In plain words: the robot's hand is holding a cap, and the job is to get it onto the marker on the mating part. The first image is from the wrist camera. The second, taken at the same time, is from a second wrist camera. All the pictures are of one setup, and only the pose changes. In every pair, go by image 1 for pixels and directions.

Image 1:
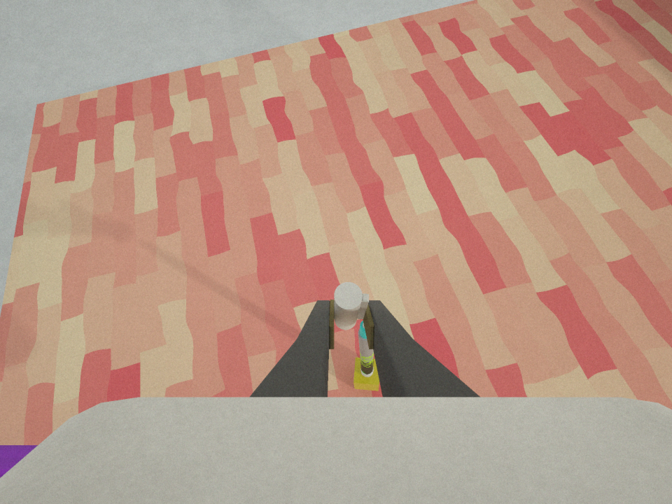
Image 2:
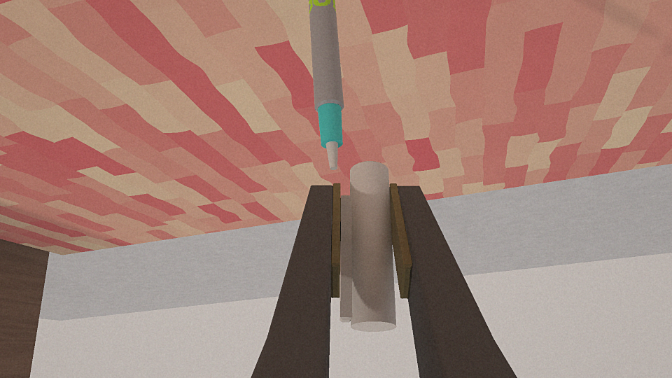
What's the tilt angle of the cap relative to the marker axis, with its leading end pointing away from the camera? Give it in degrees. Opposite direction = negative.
+8
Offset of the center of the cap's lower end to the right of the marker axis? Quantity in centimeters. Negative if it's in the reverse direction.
-0.9
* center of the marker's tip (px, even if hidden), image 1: (366, 320)

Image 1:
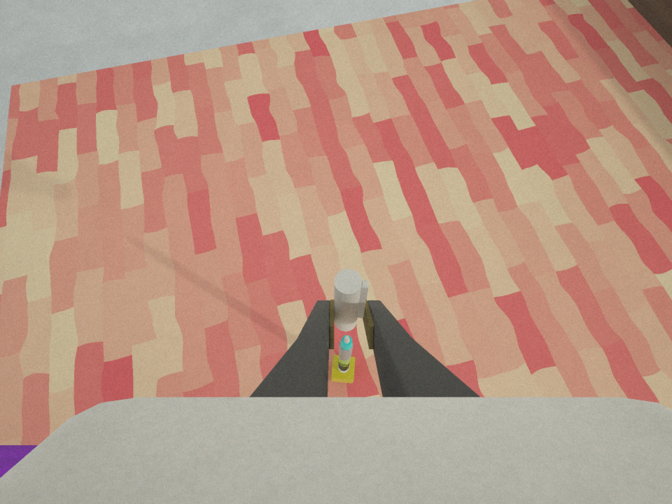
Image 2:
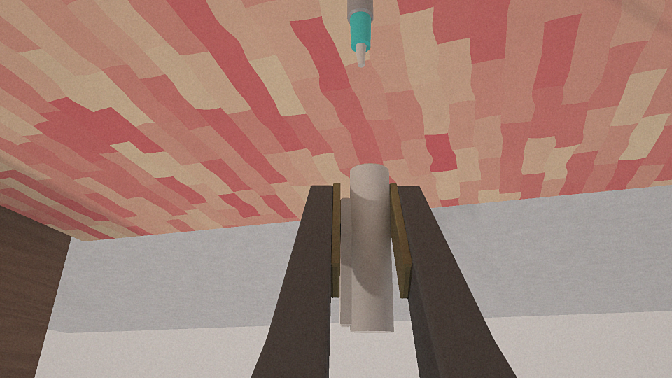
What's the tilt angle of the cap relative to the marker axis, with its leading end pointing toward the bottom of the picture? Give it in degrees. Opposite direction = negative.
+6
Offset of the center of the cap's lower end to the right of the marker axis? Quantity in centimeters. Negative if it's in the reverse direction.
-0.2
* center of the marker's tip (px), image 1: (347, 337)
